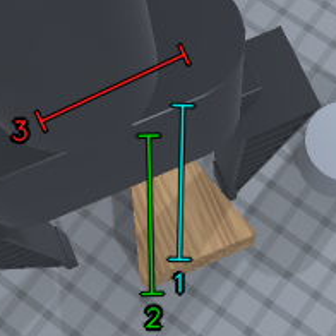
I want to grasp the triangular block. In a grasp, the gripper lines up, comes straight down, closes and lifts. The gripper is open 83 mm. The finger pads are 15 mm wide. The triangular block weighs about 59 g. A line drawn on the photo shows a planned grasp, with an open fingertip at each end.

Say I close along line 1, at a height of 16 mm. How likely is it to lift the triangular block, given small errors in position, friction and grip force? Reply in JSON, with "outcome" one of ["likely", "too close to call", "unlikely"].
{"outcome": "unlikely"}
